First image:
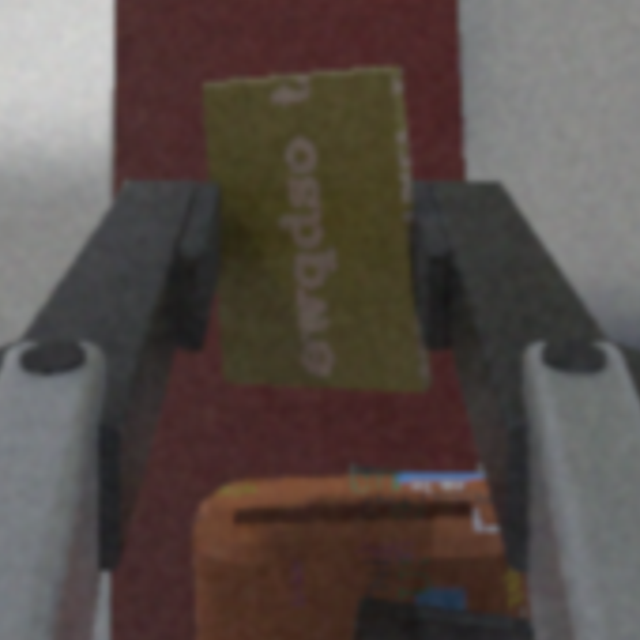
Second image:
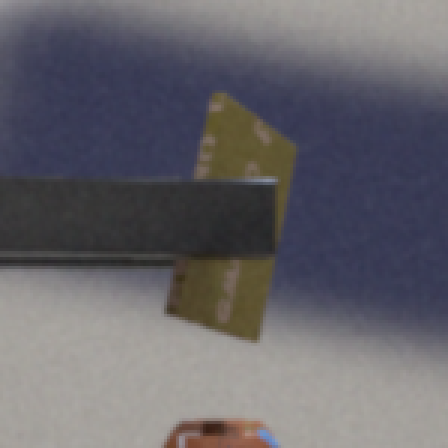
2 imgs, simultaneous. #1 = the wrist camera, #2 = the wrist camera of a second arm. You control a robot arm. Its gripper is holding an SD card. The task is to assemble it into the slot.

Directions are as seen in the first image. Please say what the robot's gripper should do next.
Tilt the SD card's back end 3° right and 12° closer to the camera, pivoting on its leading end. Twist it 30° counterclockwise, as seen from its back end. Move the SD card 0.0028 m right. Then slide it straight in.
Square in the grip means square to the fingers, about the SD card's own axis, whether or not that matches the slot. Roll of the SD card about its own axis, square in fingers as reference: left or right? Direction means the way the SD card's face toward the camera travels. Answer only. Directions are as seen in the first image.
Left
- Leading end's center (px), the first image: (323, 385)
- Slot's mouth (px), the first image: (354, 512)
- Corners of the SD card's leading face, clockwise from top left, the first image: (223, 382), (234, 378), (431, 387), (422, 393)
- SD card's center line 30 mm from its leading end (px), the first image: (299, 94)
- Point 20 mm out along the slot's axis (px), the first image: (348, 323)
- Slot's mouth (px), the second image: (213, 427)
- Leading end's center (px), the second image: (214, 329)
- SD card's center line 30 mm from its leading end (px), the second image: (254, 133)
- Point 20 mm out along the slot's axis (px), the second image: (213, 283)
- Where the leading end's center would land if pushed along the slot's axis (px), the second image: (214, 426)
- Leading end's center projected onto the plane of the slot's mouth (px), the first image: (327, 513)
